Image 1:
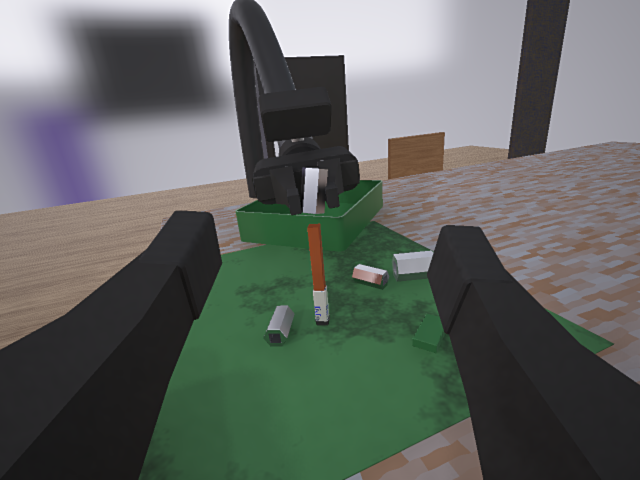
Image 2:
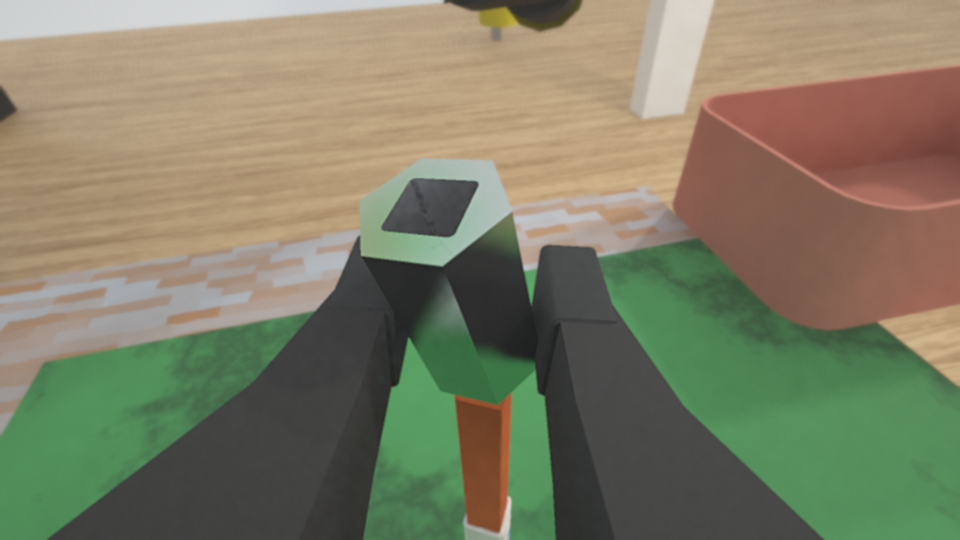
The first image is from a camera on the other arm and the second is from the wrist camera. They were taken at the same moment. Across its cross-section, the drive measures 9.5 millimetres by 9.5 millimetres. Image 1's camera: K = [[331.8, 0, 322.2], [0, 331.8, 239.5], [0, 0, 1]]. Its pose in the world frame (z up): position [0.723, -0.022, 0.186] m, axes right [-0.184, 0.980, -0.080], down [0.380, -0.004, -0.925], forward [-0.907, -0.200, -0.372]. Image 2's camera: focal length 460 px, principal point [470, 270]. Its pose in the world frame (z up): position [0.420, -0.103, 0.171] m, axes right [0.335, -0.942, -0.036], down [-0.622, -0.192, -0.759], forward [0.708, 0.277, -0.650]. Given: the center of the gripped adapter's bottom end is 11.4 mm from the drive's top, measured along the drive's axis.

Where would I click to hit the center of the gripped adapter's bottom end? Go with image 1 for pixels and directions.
[311, 212]
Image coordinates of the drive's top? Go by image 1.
[313, 225]
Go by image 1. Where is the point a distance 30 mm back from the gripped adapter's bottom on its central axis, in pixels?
[314, 174]
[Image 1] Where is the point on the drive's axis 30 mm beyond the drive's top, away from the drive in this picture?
[310, 190]
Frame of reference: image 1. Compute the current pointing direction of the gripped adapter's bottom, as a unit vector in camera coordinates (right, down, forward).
[-0.08, 0.97, 0.21]
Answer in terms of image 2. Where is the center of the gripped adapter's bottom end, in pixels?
[485, 352]
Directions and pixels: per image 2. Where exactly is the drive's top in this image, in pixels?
[484, 384]
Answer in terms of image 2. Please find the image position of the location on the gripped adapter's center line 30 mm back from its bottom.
[441, 234]
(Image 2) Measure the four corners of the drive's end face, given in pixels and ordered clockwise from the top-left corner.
[468, 360], [513, 370], [501, 410], [453, 398]
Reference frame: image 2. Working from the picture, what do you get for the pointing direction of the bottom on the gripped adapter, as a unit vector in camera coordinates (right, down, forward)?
[0.22, 0.64, 0.74]
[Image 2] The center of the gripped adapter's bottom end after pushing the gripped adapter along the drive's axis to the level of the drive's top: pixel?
[486, 390]
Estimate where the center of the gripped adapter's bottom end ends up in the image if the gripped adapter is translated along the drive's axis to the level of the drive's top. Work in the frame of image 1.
[313, 225]
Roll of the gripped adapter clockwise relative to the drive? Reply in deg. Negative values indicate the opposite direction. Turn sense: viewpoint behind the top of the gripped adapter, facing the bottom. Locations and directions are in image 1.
4
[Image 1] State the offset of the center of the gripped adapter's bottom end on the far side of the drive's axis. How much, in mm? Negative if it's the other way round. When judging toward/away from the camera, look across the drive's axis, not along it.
1.3
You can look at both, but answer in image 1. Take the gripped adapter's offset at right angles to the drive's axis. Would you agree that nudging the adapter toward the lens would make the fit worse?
No
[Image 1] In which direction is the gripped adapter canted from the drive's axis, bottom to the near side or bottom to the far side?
near side
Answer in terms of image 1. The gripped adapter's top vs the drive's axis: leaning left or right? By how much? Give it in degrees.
right, 10°
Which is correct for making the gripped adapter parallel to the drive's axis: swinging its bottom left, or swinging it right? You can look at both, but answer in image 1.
right
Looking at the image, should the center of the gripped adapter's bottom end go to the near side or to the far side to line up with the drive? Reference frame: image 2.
far side
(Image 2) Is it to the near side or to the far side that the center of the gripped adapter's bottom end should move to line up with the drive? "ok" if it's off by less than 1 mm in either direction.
far side
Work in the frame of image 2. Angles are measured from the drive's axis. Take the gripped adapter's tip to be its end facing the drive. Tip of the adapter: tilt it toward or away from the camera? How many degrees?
Toward, 8°
